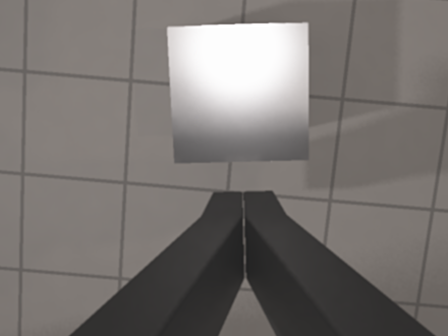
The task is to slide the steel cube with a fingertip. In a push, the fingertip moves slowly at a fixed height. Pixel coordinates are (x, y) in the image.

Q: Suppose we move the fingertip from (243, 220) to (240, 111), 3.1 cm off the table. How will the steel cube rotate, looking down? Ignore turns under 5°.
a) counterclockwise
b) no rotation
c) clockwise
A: b

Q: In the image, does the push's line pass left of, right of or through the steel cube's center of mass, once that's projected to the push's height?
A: Through it

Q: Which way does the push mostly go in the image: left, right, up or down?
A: up
